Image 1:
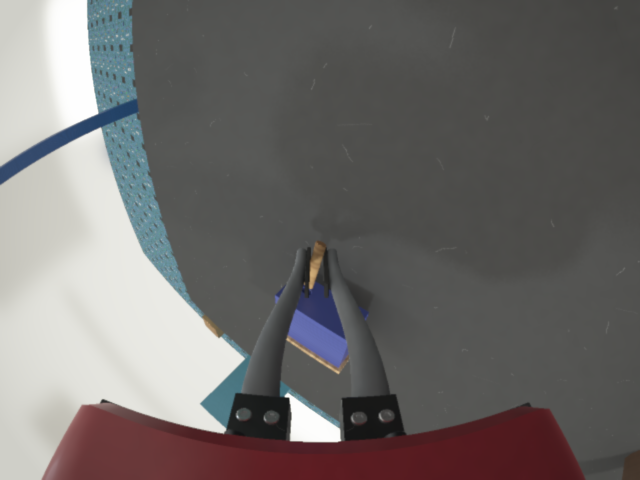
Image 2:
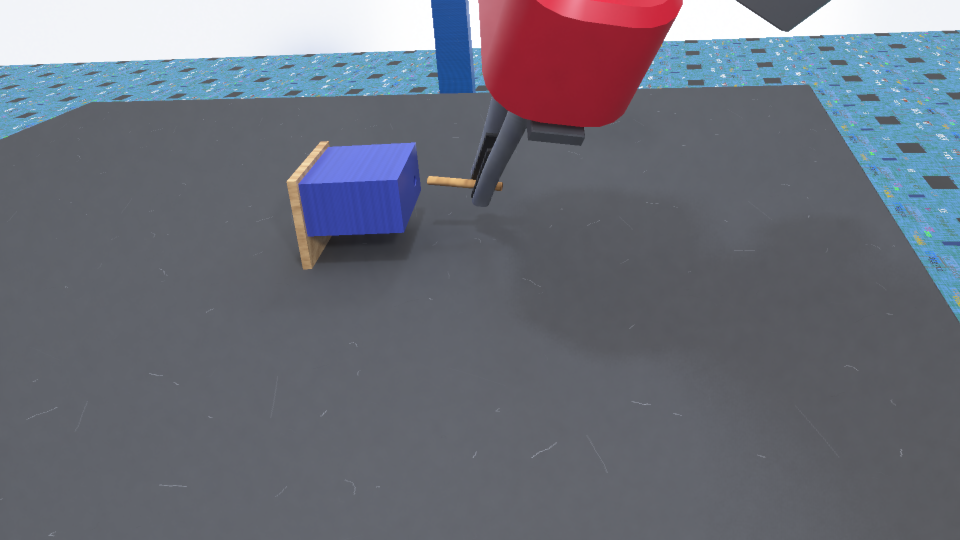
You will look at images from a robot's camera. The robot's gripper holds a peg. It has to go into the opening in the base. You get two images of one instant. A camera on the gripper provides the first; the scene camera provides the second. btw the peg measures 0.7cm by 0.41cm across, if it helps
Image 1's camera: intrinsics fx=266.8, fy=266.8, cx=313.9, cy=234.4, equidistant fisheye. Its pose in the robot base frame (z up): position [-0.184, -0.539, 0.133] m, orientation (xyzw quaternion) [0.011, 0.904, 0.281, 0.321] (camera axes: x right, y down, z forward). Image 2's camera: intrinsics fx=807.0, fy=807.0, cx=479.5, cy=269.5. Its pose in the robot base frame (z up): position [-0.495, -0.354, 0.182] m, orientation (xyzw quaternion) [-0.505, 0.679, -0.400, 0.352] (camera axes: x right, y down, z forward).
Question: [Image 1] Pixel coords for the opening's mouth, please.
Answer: (306, 291)
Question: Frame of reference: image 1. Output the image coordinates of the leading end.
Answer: (308, 285)
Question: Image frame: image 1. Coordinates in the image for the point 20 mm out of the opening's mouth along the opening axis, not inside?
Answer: (307, 273)
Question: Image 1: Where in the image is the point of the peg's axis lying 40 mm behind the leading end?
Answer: (320, 244)
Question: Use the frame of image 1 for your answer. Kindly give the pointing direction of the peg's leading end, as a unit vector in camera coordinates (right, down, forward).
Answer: [-0.20, 0.75, 0.63]
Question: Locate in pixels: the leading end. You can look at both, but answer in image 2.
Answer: (428, 180)
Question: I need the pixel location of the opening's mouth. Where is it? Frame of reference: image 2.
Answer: (415, 180)
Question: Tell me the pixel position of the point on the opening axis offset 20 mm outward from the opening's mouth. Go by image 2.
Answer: (450, 179)
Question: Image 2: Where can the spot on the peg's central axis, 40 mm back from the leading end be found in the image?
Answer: (500, 186)
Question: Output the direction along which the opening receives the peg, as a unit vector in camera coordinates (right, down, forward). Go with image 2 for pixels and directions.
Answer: [-0.99, 0.03, 0.10]
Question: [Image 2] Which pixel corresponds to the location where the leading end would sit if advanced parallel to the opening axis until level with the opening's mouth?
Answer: (414, 180)
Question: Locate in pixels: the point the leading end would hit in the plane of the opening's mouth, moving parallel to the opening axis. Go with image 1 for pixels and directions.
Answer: (307, 292)
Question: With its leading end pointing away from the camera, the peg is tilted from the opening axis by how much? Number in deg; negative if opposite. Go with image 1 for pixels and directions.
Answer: -1
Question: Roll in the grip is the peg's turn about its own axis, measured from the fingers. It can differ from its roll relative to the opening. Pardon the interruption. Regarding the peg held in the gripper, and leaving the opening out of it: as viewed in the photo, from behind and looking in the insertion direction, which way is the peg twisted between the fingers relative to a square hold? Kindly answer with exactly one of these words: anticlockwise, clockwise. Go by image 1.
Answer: clockwise
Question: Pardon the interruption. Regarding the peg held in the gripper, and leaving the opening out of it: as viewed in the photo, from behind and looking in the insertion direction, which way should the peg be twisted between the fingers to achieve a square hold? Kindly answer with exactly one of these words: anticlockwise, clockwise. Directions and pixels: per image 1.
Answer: anticlockwise
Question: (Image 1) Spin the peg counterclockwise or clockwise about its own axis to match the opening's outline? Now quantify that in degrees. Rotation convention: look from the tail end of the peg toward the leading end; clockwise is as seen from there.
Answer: Unclear from this view: probably between 28° clockwise and 2° counterclockwise. I'd look again from closer, or from another side.
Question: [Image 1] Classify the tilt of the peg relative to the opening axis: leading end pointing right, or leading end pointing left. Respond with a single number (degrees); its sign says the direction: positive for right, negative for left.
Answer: -8
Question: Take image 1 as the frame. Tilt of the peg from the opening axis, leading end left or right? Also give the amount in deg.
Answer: Left, 8°
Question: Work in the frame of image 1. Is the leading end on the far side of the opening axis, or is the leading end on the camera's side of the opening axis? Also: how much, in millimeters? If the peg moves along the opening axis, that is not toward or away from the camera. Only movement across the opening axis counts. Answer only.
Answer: Camera's side, 1.0 mm
